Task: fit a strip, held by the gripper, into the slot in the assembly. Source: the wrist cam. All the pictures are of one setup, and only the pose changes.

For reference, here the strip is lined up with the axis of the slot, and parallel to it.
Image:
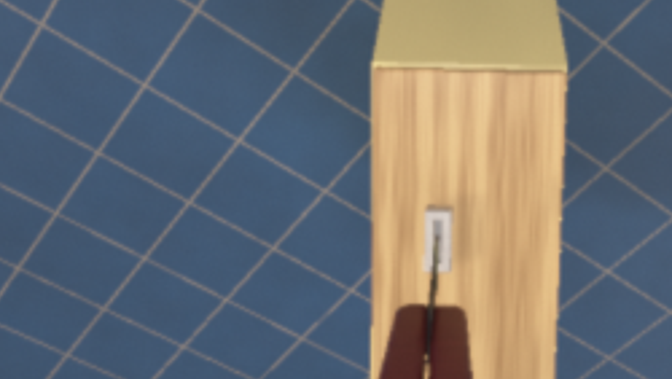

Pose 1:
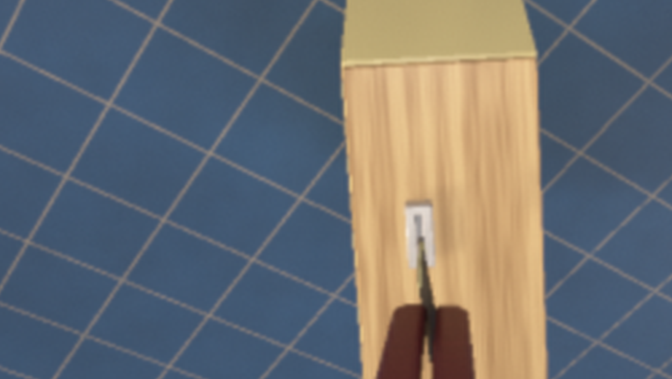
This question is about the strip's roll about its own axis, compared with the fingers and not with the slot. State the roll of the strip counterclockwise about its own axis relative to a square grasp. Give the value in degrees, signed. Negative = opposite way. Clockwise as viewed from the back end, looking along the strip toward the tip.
-2
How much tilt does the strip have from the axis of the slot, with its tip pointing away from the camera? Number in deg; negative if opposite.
0
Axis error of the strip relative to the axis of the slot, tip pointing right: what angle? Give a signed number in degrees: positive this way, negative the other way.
-3
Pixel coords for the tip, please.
(419, 257)
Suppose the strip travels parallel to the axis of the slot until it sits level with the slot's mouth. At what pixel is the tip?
(419, 243)
